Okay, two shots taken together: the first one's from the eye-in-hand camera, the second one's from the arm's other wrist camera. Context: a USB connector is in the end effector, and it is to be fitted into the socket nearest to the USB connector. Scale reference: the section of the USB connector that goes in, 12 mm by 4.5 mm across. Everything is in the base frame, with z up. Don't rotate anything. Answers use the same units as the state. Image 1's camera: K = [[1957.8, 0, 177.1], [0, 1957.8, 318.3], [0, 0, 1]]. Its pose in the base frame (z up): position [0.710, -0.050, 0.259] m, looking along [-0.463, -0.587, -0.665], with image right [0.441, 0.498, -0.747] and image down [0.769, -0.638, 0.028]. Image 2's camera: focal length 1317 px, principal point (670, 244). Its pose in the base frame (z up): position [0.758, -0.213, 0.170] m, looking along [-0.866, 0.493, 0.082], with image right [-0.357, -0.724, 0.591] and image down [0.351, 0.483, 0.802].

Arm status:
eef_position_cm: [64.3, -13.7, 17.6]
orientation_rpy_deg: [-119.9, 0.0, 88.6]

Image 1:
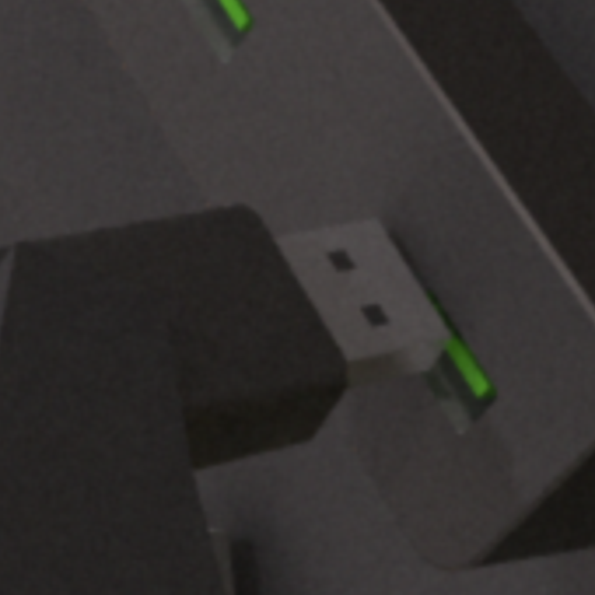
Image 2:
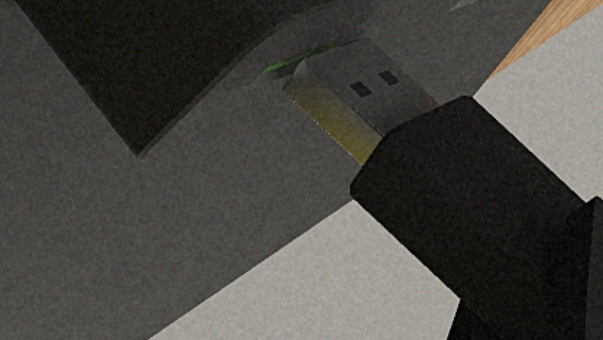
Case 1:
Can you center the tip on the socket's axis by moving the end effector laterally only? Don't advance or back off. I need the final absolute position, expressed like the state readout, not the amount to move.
[64.8, -13.8, 17.6]

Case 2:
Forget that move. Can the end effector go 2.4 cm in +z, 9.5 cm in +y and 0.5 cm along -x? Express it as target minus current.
[-0.5, 9.5, 2.4]

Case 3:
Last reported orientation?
[-119.9, 0.0, 88.6]
